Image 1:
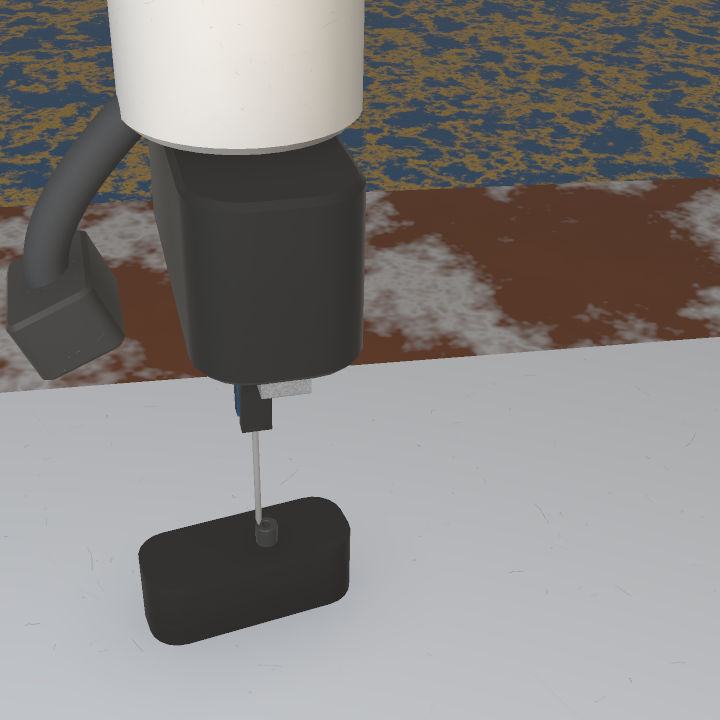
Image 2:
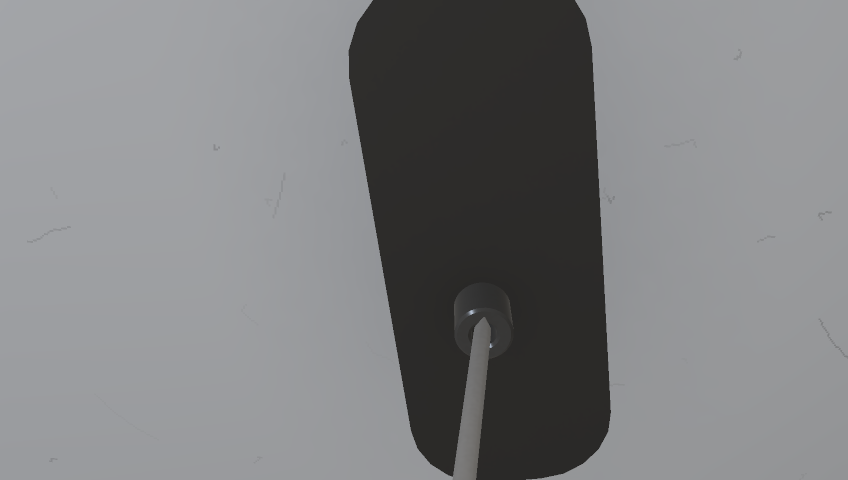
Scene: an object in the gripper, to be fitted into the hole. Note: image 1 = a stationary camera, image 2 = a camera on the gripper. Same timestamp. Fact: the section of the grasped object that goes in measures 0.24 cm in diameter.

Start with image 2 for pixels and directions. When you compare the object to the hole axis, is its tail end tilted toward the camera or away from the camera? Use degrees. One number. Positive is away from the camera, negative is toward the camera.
-1
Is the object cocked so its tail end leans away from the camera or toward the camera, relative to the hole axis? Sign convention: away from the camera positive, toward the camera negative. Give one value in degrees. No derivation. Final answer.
-1
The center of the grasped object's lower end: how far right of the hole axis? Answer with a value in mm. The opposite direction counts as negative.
0.2
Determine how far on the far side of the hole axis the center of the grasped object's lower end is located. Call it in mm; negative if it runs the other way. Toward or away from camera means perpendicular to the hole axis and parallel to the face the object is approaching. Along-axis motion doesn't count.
-2.9
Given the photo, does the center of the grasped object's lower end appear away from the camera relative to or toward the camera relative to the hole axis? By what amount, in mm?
toward, 2.9 mm
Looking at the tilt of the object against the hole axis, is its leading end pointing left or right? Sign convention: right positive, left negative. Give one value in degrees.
5
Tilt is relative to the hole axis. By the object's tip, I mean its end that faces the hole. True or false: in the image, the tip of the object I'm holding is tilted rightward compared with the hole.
True
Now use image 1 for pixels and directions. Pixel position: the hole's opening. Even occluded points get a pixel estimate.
(266, 523)
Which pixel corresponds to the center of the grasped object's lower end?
(258, 524)
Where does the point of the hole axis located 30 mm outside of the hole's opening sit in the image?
(264, 464)
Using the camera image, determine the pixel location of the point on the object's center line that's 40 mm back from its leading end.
(255, 450)
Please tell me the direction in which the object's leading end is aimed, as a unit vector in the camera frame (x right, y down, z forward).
[-0.03, 0.78, 0.63]
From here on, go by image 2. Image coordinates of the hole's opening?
(484, 335)
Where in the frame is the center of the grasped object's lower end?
(484, 318)
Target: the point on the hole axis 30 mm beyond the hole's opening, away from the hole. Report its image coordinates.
(494, 475)
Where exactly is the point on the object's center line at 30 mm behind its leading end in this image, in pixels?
(467, 450)
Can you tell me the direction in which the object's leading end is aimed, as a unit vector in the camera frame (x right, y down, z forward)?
[0.13, -0.38, 0.91]
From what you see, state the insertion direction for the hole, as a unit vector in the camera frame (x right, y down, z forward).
[0.03, -0.40, 0.92]
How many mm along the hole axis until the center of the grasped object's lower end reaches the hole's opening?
0.2 mm
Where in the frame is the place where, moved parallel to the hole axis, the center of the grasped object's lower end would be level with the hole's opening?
(484, 317)
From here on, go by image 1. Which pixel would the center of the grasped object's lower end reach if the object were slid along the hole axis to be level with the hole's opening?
(258, 525)
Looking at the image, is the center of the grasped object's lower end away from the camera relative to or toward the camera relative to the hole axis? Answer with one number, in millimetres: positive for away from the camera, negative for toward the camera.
-0.5
